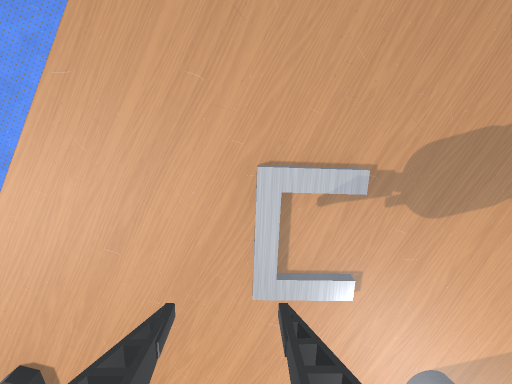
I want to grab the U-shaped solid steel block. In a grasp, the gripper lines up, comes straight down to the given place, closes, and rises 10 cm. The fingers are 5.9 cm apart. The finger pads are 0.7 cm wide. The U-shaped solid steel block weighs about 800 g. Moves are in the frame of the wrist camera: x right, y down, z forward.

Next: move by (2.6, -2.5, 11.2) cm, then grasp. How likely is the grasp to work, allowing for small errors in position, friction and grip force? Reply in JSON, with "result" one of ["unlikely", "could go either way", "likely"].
{"result": "could go either way"}

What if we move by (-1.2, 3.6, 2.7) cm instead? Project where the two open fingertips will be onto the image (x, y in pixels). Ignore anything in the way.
(169, 345) and (256, 344)

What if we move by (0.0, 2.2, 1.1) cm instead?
(181, 337) and (276, 336)

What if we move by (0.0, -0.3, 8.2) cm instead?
(204, 264) and (270, 264)

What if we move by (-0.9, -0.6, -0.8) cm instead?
(154, 305) and (263, 305)

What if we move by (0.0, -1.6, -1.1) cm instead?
(168, 289) and (279, 289)

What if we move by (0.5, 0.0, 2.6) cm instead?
(195, 292) and (282, 292)

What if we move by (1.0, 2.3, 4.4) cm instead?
(207, 313) and (286, 313)

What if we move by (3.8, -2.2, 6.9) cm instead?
(245, 246) and (315, 246)
